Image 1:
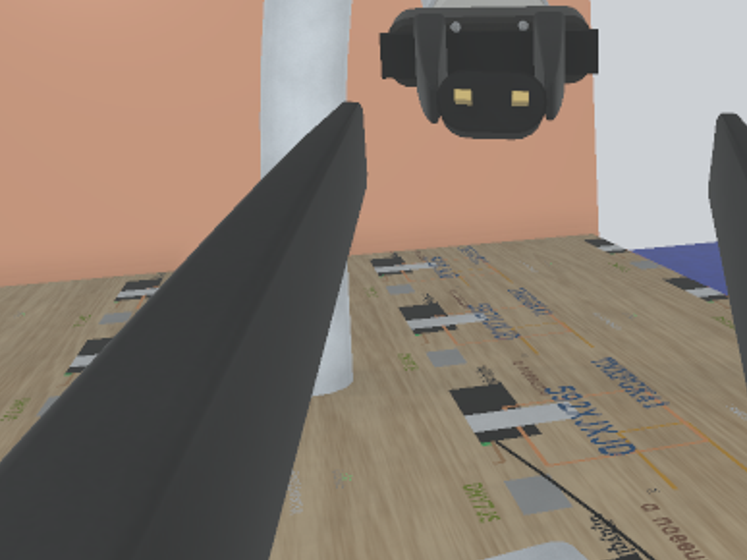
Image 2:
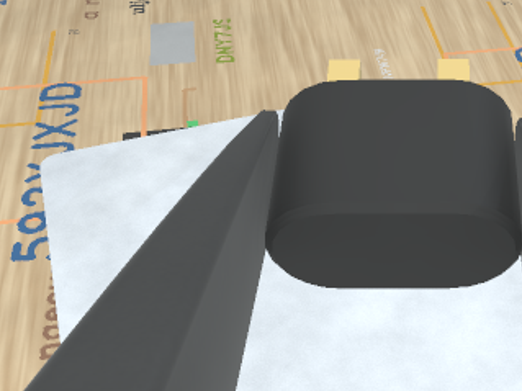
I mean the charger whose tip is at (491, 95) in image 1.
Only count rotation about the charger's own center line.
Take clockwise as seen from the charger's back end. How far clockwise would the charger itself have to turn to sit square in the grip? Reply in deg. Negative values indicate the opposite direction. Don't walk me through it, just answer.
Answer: 3.2

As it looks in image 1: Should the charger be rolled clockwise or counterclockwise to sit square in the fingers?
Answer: Counterclockwise
